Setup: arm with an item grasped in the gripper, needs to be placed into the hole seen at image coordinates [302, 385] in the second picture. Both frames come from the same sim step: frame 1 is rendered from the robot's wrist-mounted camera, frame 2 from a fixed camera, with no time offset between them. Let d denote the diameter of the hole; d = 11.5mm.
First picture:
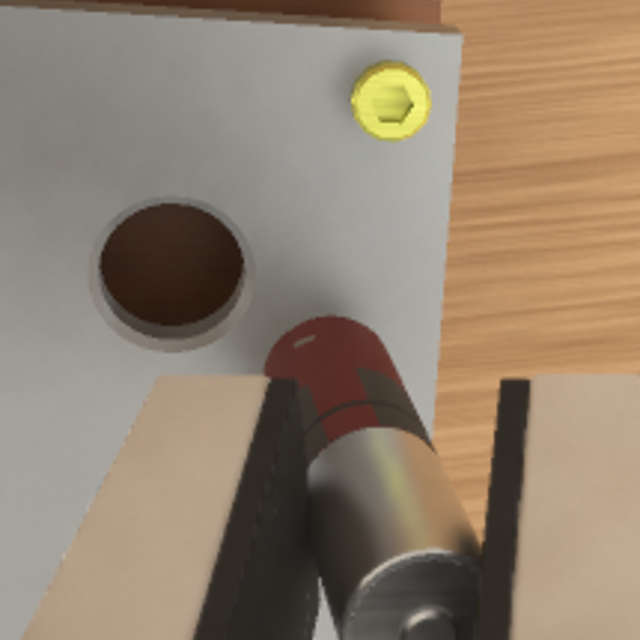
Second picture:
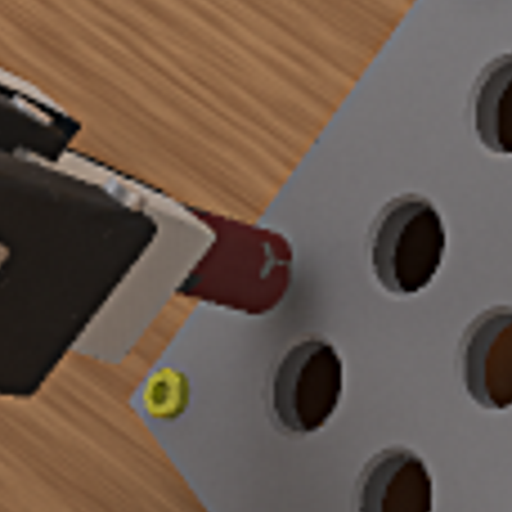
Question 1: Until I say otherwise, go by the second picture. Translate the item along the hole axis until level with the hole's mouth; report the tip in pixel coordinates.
[286, 278]
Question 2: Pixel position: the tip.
[264, 273]
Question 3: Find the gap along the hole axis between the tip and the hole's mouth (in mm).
3.5 mm
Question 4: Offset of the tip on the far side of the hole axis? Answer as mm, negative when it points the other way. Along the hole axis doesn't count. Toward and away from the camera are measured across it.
+7.2
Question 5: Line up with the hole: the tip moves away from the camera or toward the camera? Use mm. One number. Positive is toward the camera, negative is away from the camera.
+7.2
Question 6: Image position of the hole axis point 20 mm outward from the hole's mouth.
[176, 358]
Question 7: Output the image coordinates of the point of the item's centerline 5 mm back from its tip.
[233, 264]
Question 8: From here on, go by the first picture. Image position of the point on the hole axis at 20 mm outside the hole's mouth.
[174, 359]
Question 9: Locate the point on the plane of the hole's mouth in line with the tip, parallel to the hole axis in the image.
[323, 361]
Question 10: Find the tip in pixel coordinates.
[327, 375]
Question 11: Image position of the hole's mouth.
[172, 275]
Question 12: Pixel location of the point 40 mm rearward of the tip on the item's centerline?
[414, 600]
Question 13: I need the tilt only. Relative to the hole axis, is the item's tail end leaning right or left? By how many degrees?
Right, 3.2°
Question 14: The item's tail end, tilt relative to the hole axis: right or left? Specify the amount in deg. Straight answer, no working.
Right, 3.2°
